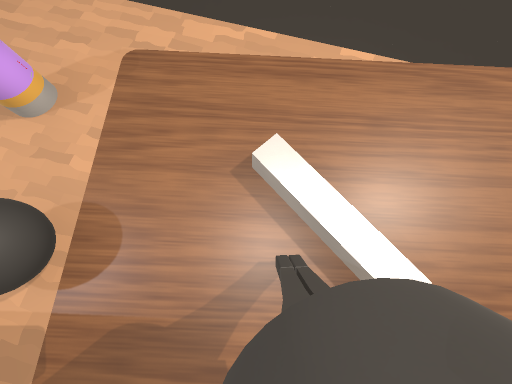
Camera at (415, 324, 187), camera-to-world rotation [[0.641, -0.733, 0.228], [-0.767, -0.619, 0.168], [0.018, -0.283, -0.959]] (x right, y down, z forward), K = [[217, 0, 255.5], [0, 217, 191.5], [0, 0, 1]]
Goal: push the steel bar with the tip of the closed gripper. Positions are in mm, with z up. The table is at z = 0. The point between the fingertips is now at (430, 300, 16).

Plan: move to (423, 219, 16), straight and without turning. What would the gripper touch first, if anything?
Nothing

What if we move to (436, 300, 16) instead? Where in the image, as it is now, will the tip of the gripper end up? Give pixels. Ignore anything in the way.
(292, 254)

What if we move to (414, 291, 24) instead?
(286, 289)
